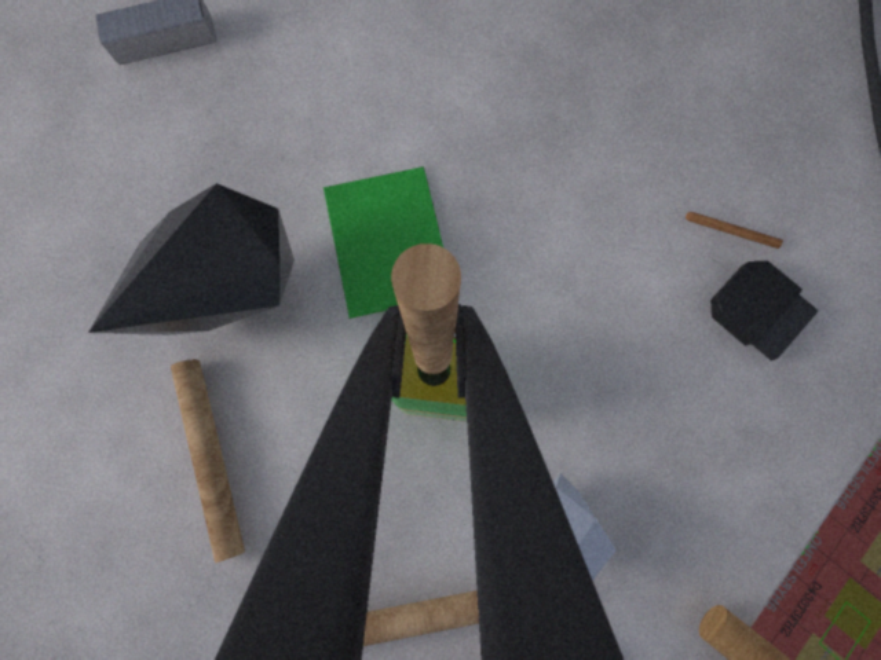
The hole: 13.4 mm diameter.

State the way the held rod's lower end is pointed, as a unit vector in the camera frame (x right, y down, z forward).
[0.00, 0.20, 0.98]

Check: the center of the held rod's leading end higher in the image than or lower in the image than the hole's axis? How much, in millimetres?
Higher, 0.4 mm

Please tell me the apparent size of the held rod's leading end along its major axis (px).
37 px

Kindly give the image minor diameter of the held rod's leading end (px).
36 px

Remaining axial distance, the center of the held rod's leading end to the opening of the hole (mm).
Can't tell exactly when looking along the axis: probably 20 to 42 mm. A look from the side would settle it.

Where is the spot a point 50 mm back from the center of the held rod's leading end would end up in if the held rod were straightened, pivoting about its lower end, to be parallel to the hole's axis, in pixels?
(430, 322)

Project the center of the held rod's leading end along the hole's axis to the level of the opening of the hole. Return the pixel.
(434, 368)

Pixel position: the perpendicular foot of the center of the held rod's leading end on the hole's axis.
(433, 356)

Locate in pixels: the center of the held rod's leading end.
(433, 355)

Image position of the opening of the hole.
(434, 369)

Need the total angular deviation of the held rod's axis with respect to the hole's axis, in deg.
0°
